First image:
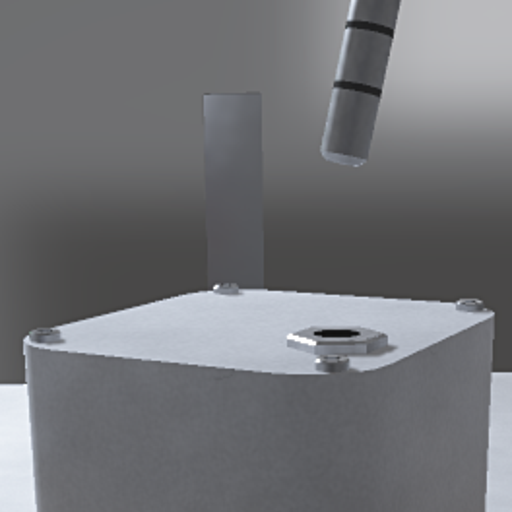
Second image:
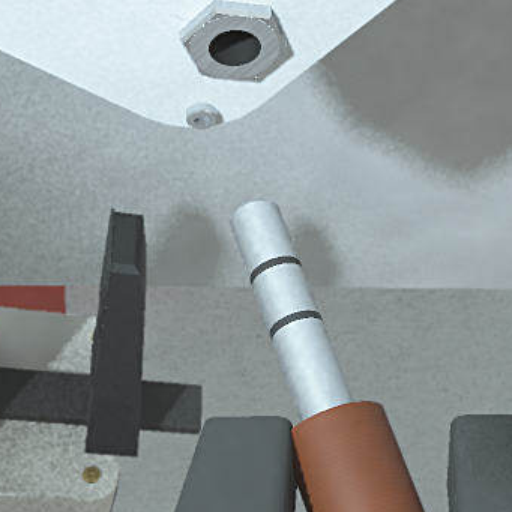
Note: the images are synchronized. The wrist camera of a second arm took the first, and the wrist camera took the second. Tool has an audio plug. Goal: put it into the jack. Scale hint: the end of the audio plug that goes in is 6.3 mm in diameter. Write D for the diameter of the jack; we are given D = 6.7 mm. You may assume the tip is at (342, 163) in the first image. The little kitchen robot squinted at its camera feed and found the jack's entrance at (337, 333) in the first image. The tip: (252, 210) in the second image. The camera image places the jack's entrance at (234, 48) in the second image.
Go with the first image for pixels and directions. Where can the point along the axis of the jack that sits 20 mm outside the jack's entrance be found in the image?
(337, 186)

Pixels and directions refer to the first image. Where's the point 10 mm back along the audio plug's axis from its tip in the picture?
(358, 85)

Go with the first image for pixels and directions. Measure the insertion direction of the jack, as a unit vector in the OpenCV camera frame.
[0.01, 0.96, 0.29]

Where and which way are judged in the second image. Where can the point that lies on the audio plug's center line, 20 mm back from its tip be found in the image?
(305, 351)

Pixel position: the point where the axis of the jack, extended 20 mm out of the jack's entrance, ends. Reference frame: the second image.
(248, 182)

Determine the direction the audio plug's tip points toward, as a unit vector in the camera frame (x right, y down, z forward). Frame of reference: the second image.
[-0.33, -0.88, 0.33]

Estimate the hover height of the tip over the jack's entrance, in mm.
23

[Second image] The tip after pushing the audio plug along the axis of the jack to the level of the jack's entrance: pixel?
(236, 56)

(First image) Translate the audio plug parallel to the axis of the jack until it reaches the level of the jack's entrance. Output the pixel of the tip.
(341, 335)

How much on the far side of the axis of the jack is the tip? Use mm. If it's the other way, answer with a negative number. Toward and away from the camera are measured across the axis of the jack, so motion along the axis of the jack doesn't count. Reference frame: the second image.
1

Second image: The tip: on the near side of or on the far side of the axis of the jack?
far side

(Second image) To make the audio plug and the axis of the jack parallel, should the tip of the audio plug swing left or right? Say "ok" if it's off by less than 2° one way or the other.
right

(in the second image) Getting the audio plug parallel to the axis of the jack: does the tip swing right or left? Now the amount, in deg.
12.7° right

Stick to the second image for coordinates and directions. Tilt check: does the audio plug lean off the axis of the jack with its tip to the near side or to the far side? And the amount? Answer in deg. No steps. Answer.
1.1° to the far side
